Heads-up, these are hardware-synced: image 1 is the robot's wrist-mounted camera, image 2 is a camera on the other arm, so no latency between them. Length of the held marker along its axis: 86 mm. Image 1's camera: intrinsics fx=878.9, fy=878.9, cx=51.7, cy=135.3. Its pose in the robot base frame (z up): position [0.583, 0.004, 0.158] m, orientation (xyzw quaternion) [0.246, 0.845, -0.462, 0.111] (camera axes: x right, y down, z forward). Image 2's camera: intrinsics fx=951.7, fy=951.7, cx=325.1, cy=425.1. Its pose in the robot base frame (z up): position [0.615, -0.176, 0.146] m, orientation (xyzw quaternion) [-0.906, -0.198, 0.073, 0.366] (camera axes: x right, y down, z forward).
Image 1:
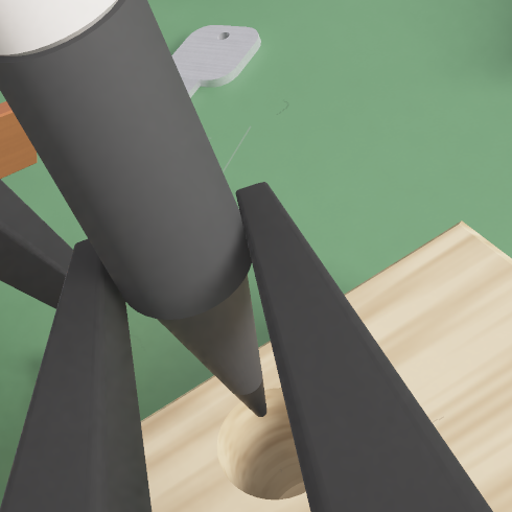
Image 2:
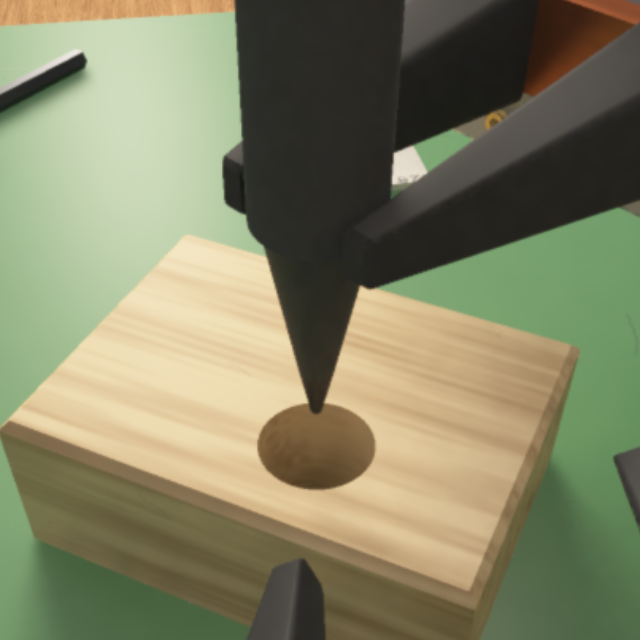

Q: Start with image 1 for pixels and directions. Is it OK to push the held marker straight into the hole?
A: Yes. It's lined up and straight, so push it straight in.
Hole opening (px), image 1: (276, 441)
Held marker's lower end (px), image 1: (261, 411)
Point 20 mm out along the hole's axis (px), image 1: (238, 368)
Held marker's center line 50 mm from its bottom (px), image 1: (145, 186)
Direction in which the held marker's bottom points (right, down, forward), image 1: [0.42, 0.73, 0.55]
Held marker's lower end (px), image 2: (316, 409)
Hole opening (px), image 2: (316, 444)
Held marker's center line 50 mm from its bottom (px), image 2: (318, 116)
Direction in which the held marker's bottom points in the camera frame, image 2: [-0.01, 0.69, 0.72]
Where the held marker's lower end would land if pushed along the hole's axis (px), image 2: (315, 445)
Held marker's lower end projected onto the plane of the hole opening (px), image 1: (275, 440)
